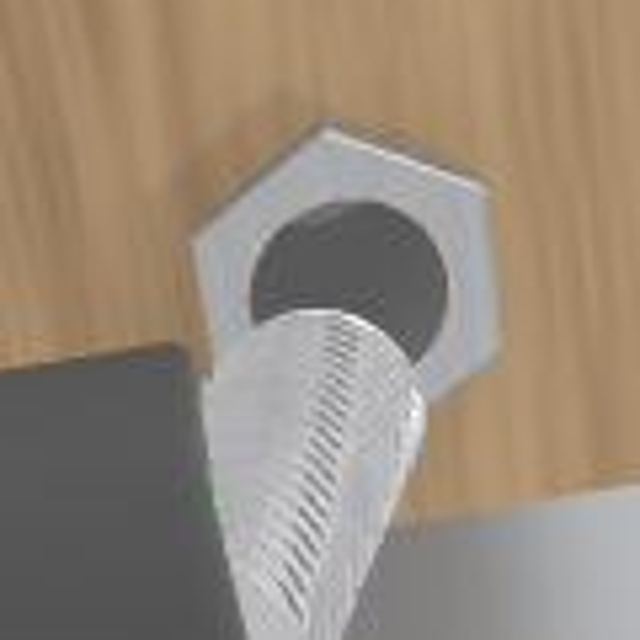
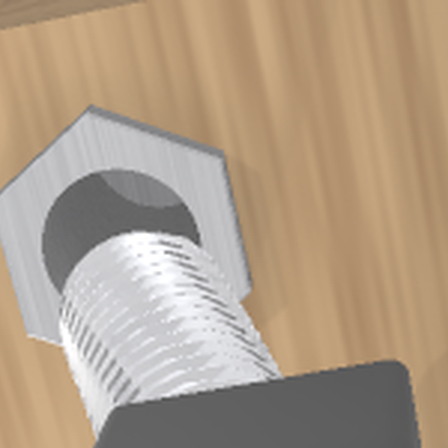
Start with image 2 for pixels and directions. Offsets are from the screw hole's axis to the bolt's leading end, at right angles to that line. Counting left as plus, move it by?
4.4 mm

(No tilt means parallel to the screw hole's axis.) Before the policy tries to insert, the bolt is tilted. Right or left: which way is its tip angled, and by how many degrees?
Left, 14 degrees

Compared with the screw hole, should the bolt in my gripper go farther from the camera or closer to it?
It should go farther from the camera.

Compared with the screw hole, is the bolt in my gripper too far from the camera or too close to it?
It's too close to the camera.
